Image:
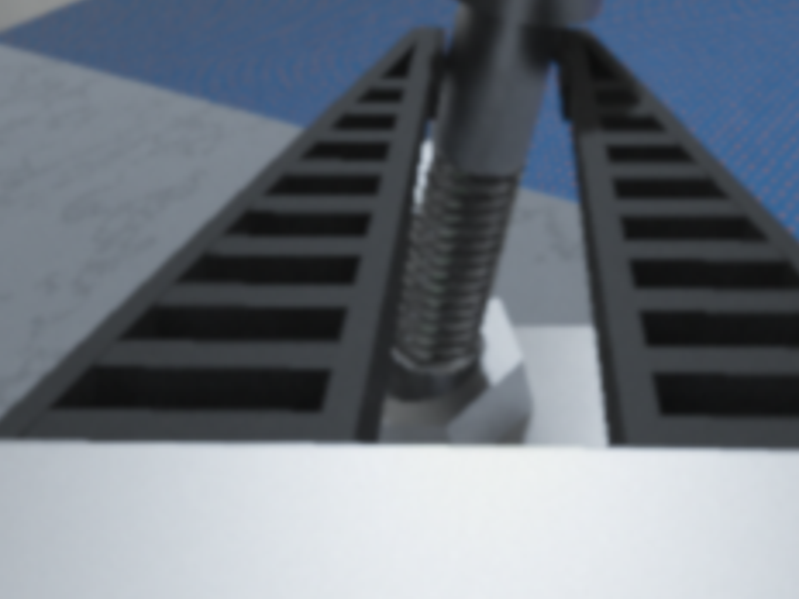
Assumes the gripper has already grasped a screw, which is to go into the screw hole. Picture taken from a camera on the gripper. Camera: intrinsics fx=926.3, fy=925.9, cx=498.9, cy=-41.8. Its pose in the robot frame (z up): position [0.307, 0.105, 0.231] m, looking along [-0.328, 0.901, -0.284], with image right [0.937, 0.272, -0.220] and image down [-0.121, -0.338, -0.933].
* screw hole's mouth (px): [428, 356]
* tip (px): [431, 341]
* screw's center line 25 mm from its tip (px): [454, 242]
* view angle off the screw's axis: 48.1 deg
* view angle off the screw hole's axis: 52.2 deg
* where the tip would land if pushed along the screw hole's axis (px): [435, 356]

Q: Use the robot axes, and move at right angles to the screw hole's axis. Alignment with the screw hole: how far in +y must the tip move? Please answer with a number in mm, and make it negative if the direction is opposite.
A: 0.0

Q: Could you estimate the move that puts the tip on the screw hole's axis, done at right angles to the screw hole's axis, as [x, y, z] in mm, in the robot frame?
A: [-1.6, 0.0, 0.0]

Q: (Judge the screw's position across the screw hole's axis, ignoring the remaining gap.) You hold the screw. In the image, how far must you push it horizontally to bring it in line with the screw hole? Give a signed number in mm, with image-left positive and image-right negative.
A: +1.4 mm

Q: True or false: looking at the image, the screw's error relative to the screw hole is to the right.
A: True

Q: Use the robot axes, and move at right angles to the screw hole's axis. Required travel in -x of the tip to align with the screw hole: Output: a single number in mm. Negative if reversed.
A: +1.6

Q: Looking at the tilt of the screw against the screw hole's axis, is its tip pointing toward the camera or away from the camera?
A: away

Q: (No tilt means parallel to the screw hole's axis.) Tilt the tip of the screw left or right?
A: Right

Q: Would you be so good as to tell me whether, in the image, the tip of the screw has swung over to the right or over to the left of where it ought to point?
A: It has swung 23.4° over to the left.

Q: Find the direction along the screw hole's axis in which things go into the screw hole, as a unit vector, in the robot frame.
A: [0.00, 0.00, -1.00]
